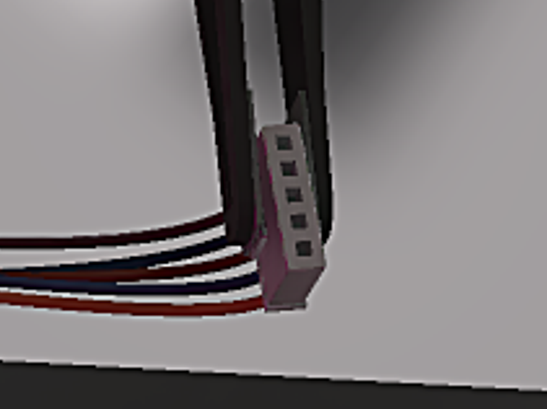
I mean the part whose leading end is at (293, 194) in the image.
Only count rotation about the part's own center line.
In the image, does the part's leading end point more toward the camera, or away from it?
Toward
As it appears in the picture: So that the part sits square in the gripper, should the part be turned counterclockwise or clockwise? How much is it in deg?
5° clockwise
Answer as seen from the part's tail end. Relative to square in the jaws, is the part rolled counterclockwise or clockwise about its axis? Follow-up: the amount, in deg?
5° clockwise
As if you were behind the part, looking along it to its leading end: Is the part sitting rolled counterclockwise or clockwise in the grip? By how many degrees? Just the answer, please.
5° clockwise
